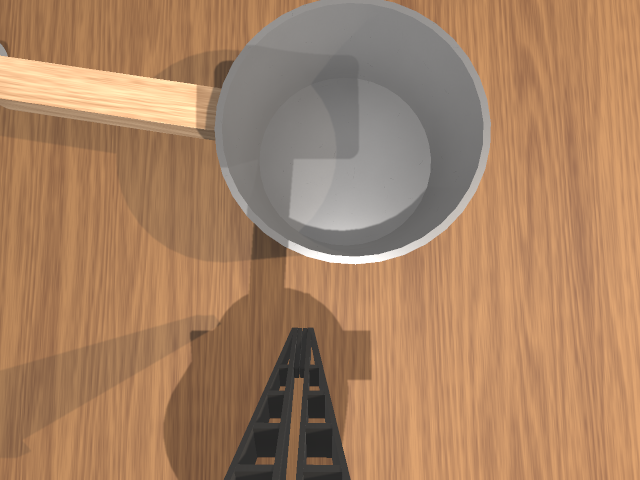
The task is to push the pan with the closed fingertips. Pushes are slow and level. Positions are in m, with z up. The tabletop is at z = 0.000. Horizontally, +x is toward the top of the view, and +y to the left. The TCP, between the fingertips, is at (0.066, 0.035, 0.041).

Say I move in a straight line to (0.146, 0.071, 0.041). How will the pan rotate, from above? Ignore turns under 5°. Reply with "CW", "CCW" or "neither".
CW

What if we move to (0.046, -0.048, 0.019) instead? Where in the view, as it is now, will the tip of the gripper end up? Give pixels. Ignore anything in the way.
(454, 359)

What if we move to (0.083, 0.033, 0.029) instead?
(309, 294)

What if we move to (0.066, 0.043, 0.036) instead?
(289, 330)
